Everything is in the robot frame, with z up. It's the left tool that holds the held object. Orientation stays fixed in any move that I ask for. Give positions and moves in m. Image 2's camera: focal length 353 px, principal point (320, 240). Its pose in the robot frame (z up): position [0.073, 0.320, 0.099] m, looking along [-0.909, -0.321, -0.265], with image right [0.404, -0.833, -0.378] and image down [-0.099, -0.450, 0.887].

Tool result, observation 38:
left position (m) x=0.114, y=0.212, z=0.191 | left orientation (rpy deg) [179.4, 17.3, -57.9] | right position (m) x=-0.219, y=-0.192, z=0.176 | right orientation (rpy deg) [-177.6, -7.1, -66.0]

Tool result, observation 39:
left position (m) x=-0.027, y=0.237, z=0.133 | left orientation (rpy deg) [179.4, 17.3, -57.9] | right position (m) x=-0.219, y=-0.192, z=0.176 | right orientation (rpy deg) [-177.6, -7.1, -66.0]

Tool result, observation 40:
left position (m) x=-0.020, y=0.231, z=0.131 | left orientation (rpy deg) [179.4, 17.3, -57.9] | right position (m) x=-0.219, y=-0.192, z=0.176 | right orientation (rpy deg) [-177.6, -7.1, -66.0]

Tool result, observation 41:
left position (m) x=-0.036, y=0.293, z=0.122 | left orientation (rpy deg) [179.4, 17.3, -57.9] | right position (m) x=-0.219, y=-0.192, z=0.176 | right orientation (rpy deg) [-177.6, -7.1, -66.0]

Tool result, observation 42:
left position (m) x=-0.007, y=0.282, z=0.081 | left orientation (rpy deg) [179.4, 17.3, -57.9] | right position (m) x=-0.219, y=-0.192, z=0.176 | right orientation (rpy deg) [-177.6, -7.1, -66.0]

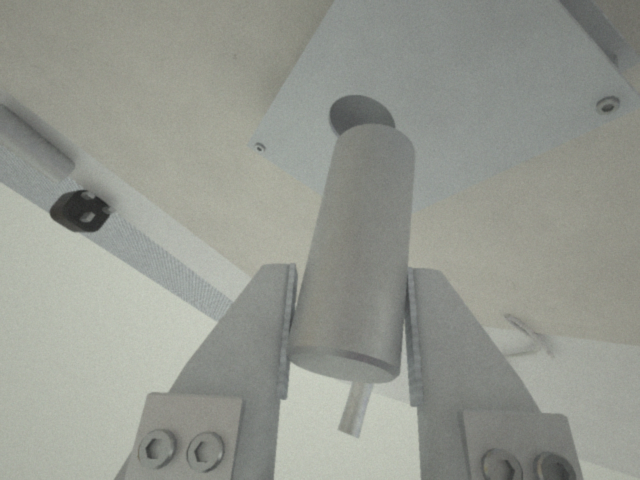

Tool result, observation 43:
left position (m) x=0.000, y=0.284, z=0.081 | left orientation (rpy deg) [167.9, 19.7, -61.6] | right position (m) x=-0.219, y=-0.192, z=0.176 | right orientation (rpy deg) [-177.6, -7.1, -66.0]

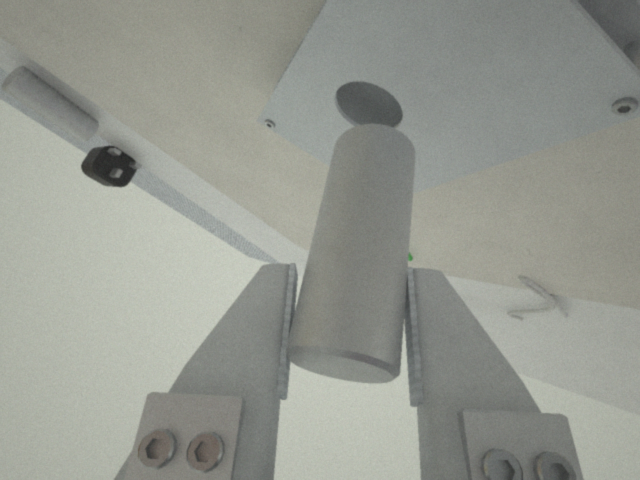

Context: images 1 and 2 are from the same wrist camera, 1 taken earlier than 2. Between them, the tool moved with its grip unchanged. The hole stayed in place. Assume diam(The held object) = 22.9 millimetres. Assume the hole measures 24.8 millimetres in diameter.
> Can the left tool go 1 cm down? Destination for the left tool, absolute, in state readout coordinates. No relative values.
x=0.000, y=0.284, z=0.071

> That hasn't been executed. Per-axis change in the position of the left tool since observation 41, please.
x=0.036, y=-0.009, z=-0.041
